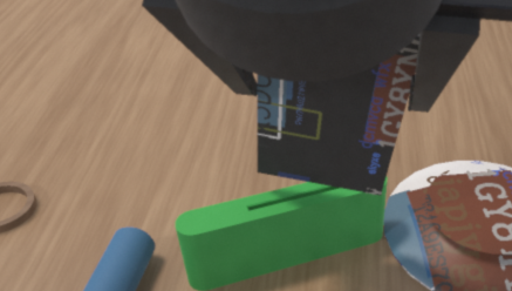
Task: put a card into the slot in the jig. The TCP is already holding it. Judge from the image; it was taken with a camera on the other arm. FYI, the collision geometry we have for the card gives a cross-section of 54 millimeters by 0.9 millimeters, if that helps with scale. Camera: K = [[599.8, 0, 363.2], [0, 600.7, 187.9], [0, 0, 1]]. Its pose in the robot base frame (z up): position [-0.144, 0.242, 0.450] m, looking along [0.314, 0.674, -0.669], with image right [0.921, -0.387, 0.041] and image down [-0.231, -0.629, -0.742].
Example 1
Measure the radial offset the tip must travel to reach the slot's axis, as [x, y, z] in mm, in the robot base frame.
[-3.6, 1.4, 0.0]

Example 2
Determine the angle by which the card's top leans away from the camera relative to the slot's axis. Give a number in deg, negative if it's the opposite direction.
-12

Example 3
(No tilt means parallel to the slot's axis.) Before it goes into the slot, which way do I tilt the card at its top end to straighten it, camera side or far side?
Far side

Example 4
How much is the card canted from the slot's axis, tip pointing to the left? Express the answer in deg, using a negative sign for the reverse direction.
5

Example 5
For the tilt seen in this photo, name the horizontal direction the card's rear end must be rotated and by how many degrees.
Left, 5°

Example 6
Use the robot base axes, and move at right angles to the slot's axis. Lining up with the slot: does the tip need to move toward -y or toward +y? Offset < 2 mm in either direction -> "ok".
ok

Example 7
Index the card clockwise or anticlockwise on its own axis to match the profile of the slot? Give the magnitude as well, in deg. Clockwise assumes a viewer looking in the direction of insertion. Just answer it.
anticlockwise, 29°

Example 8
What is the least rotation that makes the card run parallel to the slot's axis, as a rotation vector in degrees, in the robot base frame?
[-13, -1, 0]

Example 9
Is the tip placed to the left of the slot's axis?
no

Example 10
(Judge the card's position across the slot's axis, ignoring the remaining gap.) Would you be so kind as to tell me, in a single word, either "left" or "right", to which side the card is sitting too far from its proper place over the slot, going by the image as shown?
right
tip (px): [319, 183]
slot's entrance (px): [310, 192]
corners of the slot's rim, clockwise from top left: [247, 206], [368, 176], [370, 179], [249, 209]
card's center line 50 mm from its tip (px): [330, 101]
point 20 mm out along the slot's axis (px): [309, 157]
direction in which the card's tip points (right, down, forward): [-0.14, 0.59, 0.79]
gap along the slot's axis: 5 mm
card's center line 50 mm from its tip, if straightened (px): [318, 83]
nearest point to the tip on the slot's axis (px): [310, 183]
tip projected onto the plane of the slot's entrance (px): [319, 192]
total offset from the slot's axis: 4 mm
